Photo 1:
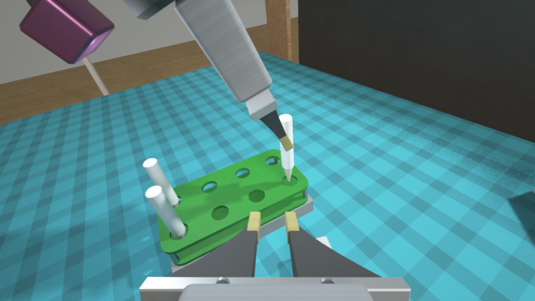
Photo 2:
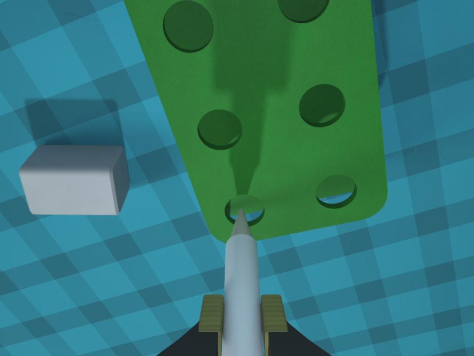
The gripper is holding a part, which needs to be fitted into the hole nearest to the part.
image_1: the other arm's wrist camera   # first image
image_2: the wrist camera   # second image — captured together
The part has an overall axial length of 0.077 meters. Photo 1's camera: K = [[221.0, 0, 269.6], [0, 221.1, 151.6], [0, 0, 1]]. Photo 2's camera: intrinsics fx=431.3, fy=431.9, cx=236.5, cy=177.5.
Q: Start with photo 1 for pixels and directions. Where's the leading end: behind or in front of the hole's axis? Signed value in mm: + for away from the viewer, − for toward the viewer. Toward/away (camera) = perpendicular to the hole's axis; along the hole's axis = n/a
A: -1.8

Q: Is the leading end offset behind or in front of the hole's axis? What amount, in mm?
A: 1.8 mm in front

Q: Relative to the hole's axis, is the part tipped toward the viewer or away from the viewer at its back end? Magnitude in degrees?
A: 0°
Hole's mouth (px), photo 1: (289, 180)
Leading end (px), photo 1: (288, 180)
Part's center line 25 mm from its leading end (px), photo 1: (287, 163)
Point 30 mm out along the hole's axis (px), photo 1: (288, 159)
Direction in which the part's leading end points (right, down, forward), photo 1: [0.10, 0.77, 0.63]
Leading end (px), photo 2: (241, 210)
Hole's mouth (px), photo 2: (244, 211)
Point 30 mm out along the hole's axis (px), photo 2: (245, 259)
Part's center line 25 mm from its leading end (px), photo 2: (241, 250)
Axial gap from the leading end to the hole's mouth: 1.5 mm
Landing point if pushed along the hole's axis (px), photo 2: (241, 208)
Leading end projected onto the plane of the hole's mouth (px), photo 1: (288, 181)

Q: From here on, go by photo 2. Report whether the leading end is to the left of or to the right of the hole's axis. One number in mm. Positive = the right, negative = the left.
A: -1.5
